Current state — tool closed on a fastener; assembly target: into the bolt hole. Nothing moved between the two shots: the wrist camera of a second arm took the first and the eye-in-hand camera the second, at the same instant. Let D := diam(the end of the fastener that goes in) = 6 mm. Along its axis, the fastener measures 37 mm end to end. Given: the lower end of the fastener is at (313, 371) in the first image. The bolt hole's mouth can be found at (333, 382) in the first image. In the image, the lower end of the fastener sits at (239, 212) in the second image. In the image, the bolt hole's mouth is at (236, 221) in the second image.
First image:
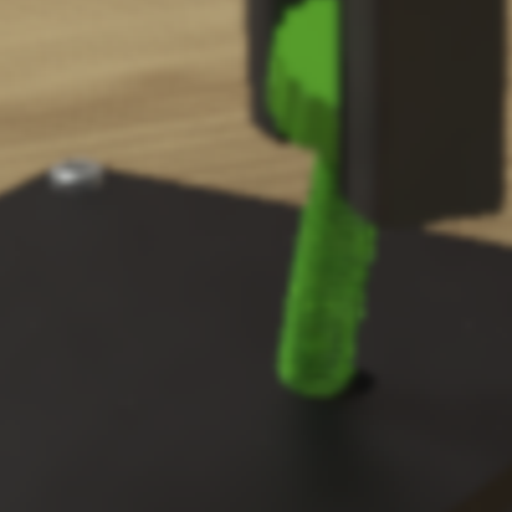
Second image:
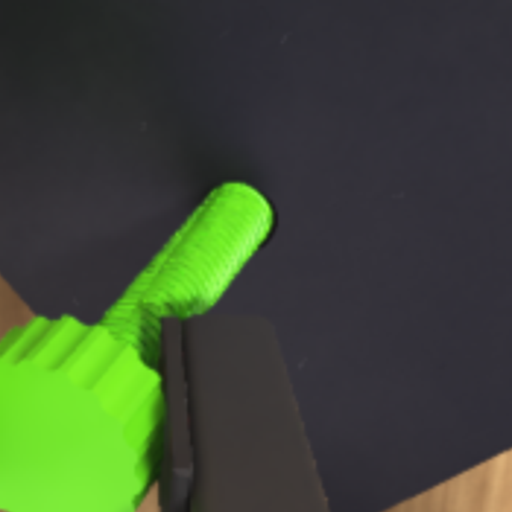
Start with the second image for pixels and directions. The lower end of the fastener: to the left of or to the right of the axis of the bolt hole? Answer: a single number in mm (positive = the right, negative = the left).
0.4
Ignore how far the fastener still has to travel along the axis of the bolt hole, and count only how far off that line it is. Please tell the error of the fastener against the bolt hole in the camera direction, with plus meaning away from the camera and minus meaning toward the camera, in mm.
-1.7 mm
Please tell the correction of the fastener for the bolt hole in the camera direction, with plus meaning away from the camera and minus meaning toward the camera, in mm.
+1.7 mm
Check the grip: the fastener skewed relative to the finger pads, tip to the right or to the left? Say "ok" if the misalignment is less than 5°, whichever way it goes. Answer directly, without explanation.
Right
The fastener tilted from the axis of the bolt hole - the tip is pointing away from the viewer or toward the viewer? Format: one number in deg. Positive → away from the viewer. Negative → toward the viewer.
7
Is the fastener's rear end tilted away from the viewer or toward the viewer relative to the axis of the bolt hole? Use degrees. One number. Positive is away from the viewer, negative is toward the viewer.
-7
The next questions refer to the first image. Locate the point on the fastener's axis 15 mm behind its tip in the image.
(335, 248)
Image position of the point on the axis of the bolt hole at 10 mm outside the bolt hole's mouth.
(329, 273)
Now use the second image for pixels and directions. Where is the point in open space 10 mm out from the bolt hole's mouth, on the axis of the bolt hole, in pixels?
(247, 283)
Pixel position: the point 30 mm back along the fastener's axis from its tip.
(86, 398)
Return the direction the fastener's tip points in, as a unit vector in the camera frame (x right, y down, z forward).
[0.48, -0.41, 0.78]
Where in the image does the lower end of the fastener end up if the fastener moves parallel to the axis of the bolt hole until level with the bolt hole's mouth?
(238, 204)
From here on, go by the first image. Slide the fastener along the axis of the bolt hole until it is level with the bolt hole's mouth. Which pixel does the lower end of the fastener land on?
(314, 385)
